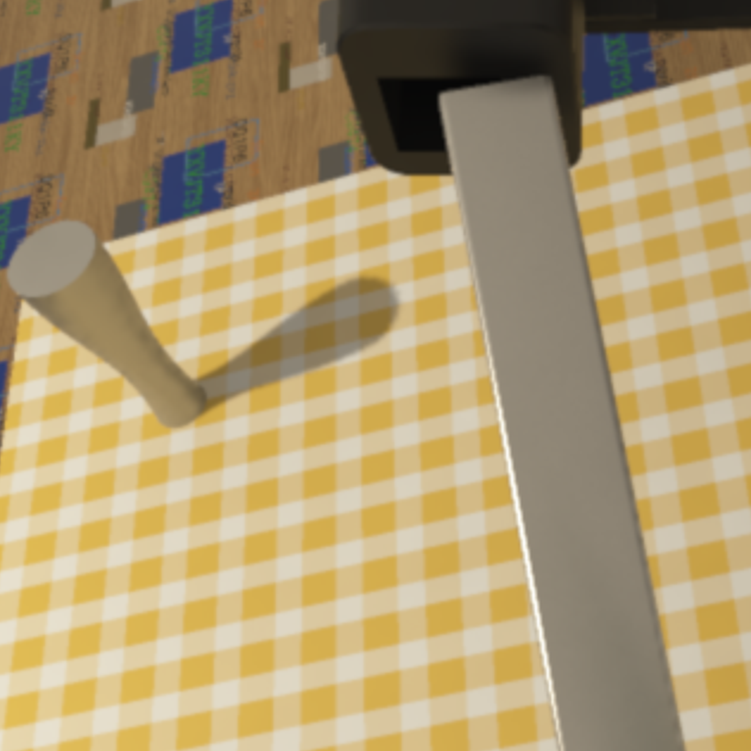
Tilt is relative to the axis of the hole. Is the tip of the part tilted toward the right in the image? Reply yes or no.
no
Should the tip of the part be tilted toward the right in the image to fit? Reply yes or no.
yes
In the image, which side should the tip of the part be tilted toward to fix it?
Right
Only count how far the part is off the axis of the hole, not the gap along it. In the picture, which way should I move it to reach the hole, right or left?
left
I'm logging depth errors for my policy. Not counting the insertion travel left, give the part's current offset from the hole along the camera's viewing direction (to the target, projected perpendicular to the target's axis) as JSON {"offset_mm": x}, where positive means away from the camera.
{"offset_mm": -4.3}
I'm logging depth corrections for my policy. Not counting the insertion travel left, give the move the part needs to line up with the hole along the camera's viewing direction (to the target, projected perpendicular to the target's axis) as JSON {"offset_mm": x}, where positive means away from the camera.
{"offset_mm": 4.3}
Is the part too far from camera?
No
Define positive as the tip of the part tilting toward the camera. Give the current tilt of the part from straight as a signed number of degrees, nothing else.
2
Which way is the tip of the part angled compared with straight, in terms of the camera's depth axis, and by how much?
Toward the camera, 2°
